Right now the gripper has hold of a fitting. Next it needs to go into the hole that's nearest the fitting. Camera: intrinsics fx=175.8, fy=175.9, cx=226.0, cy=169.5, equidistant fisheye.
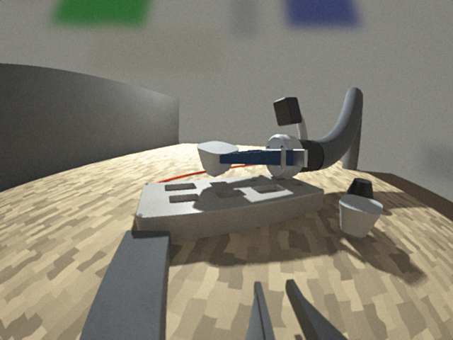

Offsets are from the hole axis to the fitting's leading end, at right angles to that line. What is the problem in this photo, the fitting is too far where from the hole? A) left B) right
A
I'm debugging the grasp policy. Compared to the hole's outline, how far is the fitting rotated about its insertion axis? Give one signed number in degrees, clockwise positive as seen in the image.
-31°
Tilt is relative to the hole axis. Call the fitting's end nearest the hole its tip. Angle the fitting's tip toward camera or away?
toward
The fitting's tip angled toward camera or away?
away
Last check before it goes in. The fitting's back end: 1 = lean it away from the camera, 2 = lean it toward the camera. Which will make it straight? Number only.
1
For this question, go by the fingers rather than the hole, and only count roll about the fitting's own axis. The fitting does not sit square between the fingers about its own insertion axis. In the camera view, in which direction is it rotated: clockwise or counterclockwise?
Counterclockwise
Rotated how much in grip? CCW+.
+31°
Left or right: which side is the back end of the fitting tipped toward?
Right
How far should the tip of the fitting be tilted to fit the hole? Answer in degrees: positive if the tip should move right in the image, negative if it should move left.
+4°
